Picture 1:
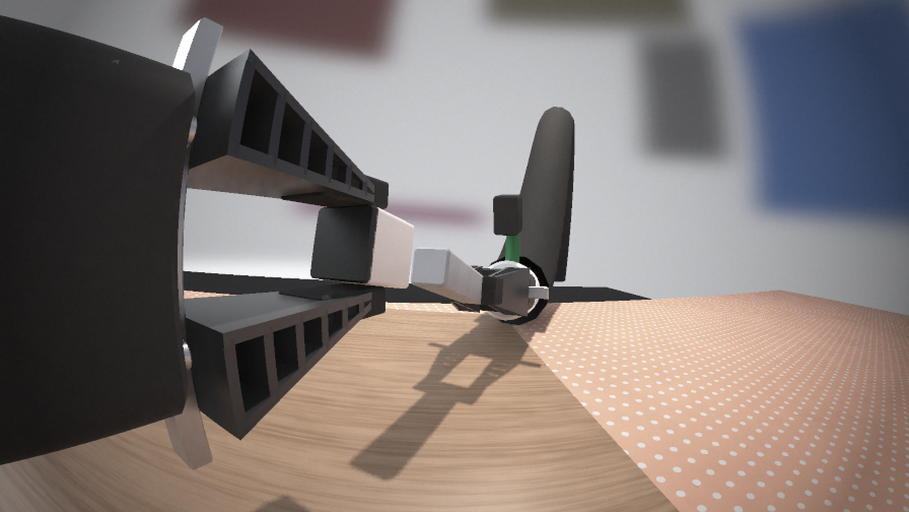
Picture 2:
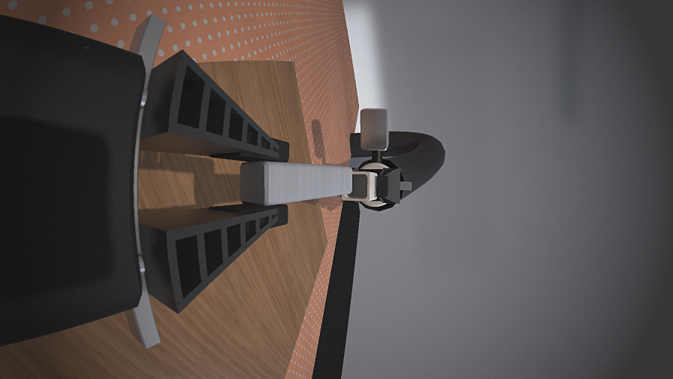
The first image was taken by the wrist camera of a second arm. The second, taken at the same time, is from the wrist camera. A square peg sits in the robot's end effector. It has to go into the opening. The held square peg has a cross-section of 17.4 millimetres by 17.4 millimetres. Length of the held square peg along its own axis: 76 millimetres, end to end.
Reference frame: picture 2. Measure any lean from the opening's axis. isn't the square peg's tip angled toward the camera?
yes
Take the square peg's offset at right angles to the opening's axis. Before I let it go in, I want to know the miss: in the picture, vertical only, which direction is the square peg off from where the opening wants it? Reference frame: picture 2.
Up
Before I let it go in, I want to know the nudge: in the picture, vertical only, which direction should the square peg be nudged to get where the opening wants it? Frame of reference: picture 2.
Down
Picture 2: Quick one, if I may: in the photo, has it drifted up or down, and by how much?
Up, 4.3 mm
